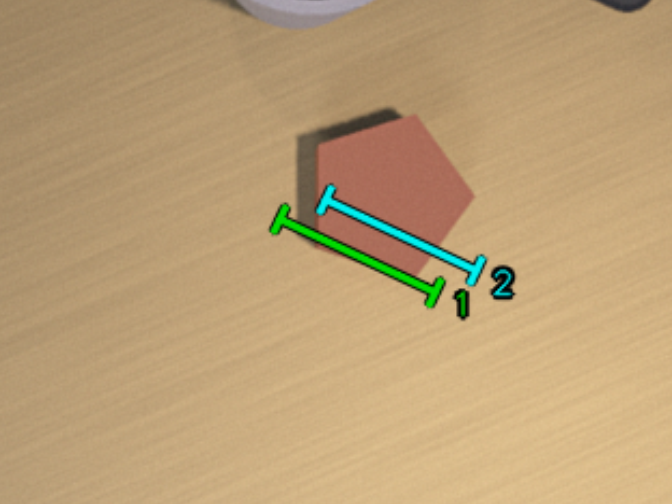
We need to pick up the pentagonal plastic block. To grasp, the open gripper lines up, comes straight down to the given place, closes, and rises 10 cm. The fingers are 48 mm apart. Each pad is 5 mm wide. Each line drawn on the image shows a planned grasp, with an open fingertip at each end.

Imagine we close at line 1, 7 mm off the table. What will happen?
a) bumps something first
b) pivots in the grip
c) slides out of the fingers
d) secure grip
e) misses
d
